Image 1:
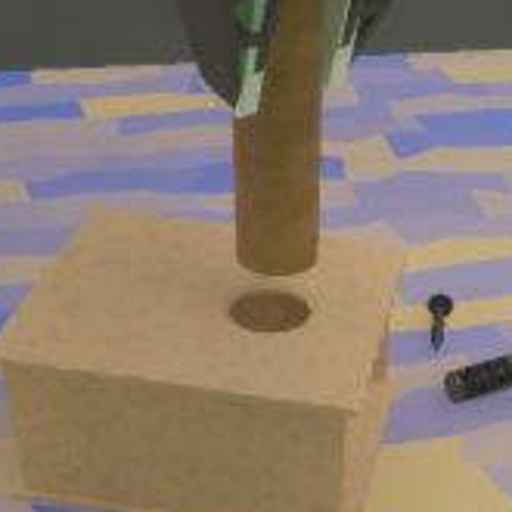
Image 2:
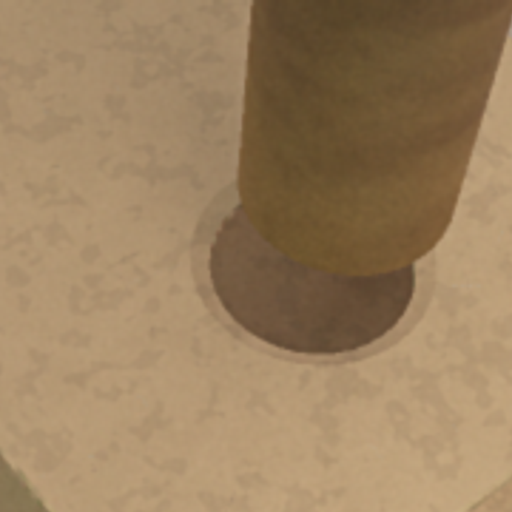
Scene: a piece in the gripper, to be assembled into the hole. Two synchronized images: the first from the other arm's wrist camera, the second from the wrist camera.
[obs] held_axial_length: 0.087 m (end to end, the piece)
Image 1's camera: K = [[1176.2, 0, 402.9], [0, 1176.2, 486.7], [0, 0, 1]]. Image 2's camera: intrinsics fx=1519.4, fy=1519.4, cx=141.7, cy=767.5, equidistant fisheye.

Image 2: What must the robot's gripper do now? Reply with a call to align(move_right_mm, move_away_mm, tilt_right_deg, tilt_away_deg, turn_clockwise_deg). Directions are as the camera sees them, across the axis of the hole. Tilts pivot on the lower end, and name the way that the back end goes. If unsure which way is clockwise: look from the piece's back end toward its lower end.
align(-1.9, 0.7, 0, 0, 0)
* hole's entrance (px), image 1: [269, 305]
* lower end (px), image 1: [277, 255]
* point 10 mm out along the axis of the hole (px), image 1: [269, 270]
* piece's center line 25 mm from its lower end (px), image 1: [277, 158]
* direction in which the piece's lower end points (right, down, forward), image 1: [-0.07, 0.76, 0.65]
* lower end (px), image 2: [347, 184]
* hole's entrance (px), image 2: [314, 258]
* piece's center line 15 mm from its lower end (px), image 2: [366, 81]
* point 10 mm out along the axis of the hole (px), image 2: [323, 201]
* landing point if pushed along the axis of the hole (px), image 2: [331, 267]
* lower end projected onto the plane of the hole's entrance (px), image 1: [277, 305]
